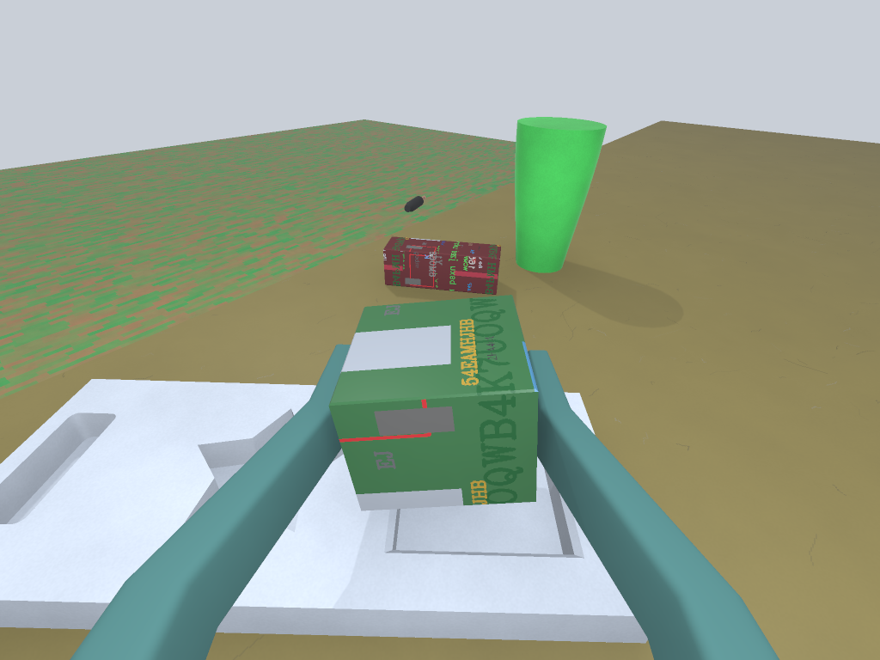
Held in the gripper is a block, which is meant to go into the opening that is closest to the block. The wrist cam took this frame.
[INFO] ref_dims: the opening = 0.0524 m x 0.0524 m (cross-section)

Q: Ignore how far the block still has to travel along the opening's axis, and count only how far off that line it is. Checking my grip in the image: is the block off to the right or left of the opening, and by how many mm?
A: Left, 10.8 mm
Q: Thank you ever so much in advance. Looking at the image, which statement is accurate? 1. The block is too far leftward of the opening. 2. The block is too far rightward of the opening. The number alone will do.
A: 1
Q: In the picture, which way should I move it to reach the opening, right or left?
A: right
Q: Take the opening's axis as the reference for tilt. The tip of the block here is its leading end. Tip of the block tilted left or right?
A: Right
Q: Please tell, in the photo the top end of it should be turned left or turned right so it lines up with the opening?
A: right
